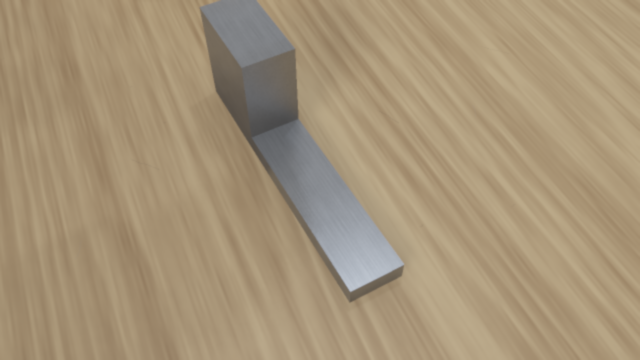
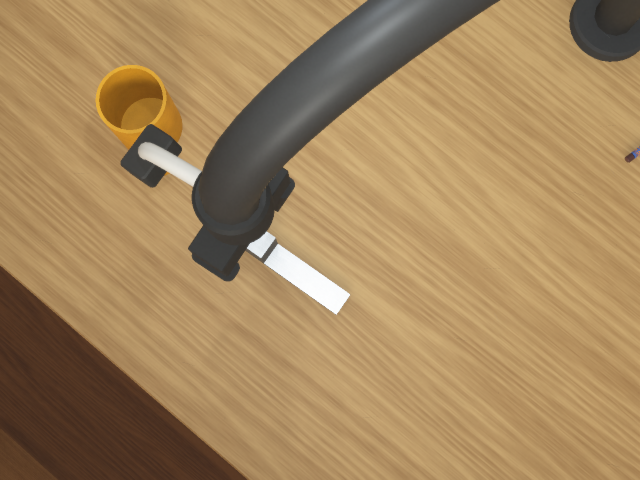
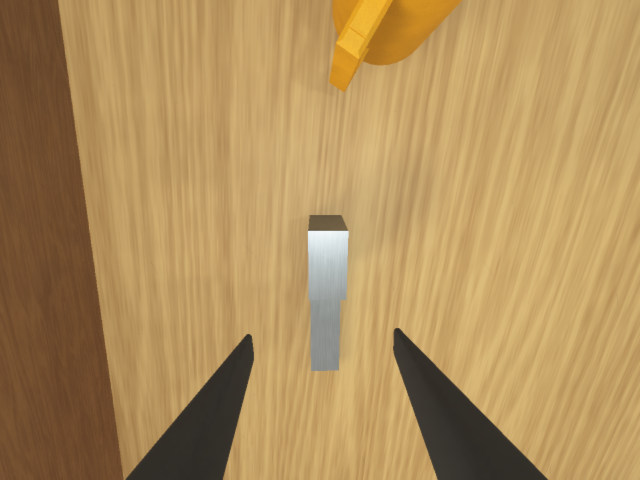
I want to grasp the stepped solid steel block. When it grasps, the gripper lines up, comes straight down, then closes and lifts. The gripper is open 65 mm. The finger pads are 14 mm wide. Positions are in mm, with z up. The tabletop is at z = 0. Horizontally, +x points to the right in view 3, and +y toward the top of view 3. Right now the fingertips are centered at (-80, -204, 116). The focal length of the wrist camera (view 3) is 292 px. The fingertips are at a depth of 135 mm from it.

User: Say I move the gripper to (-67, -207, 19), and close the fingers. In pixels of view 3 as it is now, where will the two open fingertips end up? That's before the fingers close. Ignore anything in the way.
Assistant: (295, 272) and (378, 269)

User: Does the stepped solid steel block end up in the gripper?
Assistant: Yes
